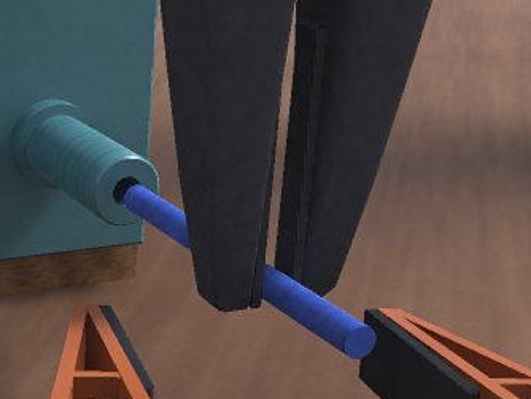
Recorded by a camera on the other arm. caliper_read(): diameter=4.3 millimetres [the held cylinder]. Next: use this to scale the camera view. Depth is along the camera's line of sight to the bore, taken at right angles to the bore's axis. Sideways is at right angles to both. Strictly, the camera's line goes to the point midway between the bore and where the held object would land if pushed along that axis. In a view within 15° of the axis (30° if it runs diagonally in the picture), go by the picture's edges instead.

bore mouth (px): (127, 191)
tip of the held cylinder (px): (135, 198)
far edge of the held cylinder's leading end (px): (145, 204)
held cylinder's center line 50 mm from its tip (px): (324, 319)
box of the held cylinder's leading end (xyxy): [123, 185, 147, 210]
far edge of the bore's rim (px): (138, 198)
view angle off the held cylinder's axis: 34°
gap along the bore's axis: 2.9 mm
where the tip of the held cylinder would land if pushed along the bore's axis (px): (127, 192)
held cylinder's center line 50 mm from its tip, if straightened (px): (324, 319)
